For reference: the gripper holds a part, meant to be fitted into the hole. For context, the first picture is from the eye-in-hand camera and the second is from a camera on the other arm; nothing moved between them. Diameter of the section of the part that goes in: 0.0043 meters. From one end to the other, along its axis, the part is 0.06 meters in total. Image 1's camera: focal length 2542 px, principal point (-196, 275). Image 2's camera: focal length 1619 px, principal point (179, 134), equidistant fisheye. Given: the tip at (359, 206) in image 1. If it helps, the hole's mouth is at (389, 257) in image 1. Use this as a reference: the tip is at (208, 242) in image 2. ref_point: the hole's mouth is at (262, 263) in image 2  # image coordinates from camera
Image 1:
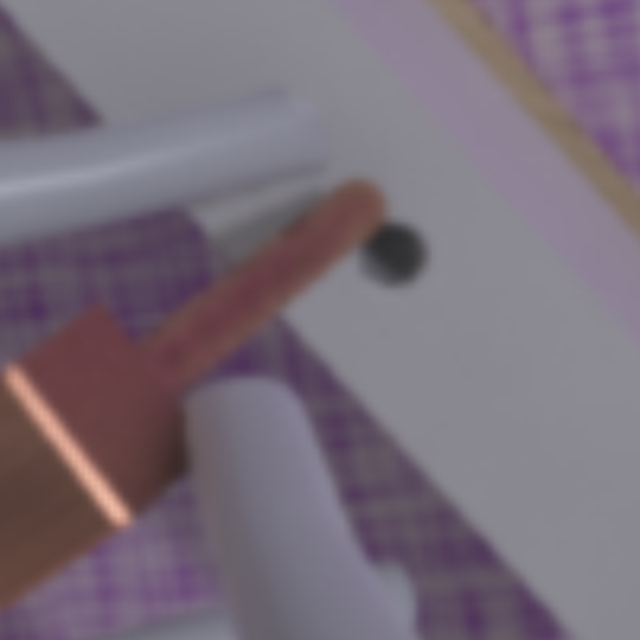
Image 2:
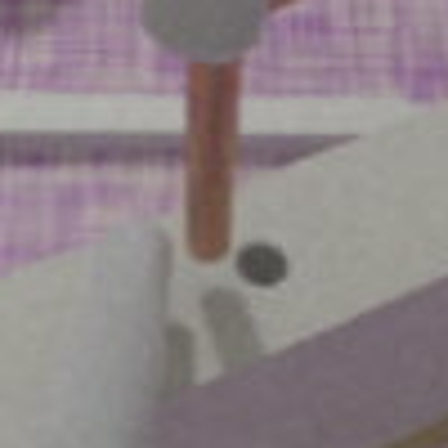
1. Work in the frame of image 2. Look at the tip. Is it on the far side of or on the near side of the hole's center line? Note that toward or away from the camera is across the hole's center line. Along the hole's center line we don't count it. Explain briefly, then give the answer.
Image 2: tip at (208, 242), hole at (262, 263)
Image 1: tip at (359, 206), hole at (389, 257)
Let g be the gap along the axis, d the offset away from image 2's camera, and s the offset to the right in image 2
s ≈ -5.4 mm
In image 2 it looks 1.0 mm out along the axis: 0.62 g + 0.78 d + 0.02 s = 1.0
In image 1 it looks -2.5 mm across the axis (right is positive): 1.0 d + 0.09 s = -2.5
Solving: g = 4.3 mm, d = -2.0 mm
=> Near side

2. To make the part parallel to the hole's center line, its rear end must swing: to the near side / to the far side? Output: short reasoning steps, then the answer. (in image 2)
Tip at (208, 242)
30 mm back along its center line: (213, 89)
If it were straight, that would be at (244, 7)
The difference has a component of 74.5 px to the near side
At about 8.95 px/mm, that's 74.5 / 8.95 = 8.3 mm
Its rear end leans asin(8.3 / 30) = 16° that way, so its tip points to the far side
=> Far side

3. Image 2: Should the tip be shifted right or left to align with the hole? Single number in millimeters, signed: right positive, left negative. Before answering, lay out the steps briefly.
Tip at (208, 242), hole at (262, 263)
Gap along the axis ≈ 4.2 mm
Pushed straight in, it lands at (203, 269)
Its miss has a component of 56.6 px left
Scale that way ≈ 10.47 px/mm
Offset = 56.6 / 10.47 = 5.4 mm
=> 5.4
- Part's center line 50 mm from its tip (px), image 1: (79, 431)
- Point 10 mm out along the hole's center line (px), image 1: (385, 302)
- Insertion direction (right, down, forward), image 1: [0.24, -0.33, 0.91]
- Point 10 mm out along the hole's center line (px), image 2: (276, 196)
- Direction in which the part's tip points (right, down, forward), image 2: [0.00, 0.45, 0.89]
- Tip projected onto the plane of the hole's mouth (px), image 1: (361, 189)

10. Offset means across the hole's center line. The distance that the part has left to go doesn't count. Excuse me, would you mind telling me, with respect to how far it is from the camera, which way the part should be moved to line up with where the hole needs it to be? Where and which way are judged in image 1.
Farther from the camera

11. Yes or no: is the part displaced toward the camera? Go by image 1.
Yes
